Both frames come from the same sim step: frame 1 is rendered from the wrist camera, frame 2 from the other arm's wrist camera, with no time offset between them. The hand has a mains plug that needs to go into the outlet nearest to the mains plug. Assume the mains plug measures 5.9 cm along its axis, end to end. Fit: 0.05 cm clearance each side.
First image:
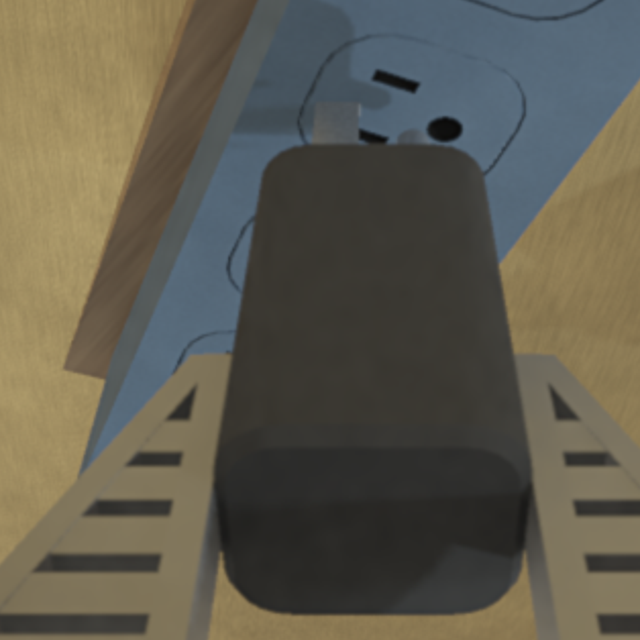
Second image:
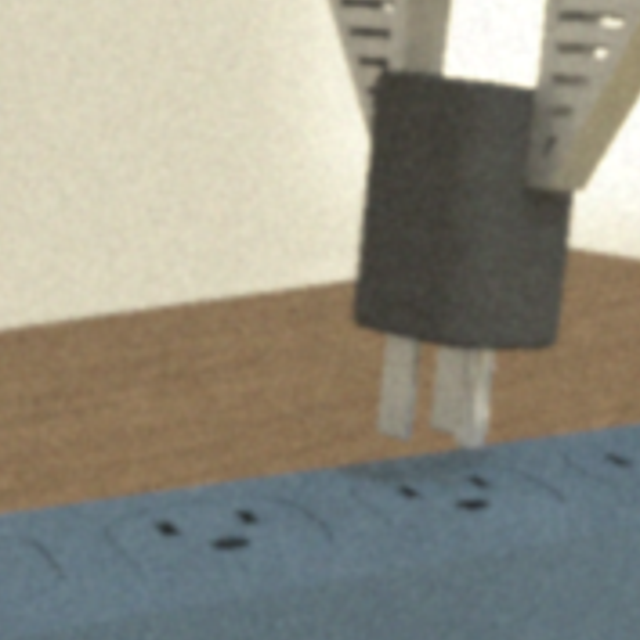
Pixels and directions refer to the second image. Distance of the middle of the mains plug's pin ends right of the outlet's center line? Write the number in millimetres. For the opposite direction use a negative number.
-2.1

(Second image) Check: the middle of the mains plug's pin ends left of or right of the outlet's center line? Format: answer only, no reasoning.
left
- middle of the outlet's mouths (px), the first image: [410, 119]

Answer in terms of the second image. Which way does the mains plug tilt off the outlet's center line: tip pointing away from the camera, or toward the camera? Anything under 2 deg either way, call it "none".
toward

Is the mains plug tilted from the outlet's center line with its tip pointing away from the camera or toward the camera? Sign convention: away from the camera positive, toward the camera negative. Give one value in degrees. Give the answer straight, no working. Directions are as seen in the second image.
-5
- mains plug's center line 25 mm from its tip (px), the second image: [459, 292]
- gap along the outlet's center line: 7.7 mm
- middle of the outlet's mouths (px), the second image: [456, 494]
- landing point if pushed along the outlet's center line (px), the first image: [374, 104]
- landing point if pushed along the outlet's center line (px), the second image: [443, 484]

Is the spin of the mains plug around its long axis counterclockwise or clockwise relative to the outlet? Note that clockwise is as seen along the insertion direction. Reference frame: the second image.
counterclockwise
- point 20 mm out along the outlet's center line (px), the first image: [411, 220]
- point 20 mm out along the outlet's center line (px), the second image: [454, 376]
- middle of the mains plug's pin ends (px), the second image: [442, 440]
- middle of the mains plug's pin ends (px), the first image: [372, 140]
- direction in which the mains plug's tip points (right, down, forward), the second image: [-0.12, 0.98, 0.17]
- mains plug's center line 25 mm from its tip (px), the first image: [372, 263]

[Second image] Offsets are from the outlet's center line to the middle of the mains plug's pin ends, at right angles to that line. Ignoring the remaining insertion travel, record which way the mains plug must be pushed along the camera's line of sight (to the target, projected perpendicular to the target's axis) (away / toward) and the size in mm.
Toward, 6.1 mm

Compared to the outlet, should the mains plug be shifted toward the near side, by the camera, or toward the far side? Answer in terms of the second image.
Toward the near side, 6.1 mm.

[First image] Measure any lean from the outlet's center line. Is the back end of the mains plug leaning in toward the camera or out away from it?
toward
